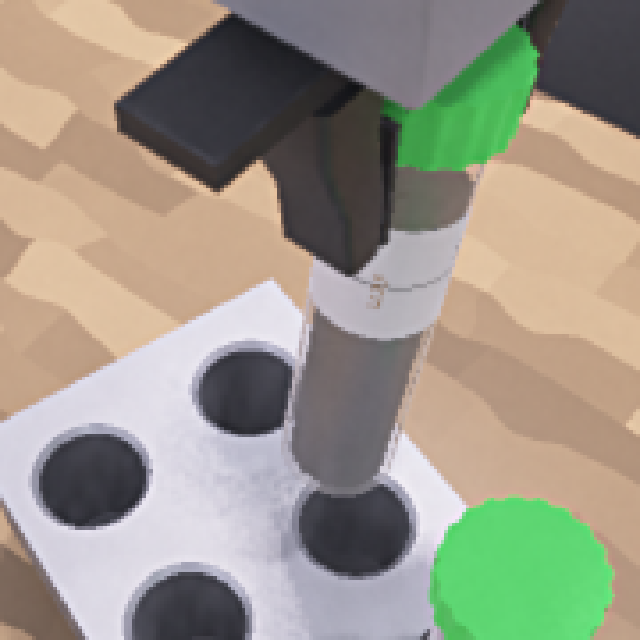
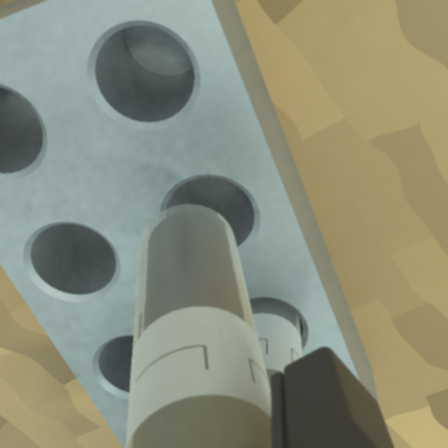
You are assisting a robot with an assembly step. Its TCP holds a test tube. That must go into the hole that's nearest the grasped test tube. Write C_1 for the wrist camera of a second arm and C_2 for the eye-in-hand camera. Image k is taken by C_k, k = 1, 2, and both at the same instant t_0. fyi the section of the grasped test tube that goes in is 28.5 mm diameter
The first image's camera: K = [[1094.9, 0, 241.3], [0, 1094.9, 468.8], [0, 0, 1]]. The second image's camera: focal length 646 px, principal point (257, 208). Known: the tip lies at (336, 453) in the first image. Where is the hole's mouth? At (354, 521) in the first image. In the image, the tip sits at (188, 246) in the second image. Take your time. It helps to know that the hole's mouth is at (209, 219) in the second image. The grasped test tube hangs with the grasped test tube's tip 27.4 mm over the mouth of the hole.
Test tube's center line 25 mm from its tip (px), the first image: (352, 388)
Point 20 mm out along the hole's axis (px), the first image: (358, 485)
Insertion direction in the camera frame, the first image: [0.04, 0.50, 0.87]
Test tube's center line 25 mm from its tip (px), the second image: (191, 288)
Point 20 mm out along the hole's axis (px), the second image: (205, 251)
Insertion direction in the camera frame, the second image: [0.01, -0.49, 0.87]
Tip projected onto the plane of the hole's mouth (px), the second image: (196, 202)
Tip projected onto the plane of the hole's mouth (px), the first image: (333, 503)

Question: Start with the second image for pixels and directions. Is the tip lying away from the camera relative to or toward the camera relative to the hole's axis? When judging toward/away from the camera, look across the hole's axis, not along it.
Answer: Toward

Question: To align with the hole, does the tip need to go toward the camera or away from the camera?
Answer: Away

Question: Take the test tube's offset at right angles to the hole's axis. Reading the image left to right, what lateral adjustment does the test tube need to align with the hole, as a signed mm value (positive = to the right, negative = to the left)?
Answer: +5.5 mm

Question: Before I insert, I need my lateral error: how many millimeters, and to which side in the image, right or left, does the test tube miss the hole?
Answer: 5.5 mm, left

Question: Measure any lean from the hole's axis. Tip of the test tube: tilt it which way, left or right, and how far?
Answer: 7° to the right

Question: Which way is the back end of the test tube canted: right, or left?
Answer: It's canted right.

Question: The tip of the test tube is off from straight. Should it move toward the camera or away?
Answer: toward

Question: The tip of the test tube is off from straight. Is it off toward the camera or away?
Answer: away

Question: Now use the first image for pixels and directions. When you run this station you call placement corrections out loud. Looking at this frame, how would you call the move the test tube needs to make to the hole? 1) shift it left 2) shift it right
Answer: 2

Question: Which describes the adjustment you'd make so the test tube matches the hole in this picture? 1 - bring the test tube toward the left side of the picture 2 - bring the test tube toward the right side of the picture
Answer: 2
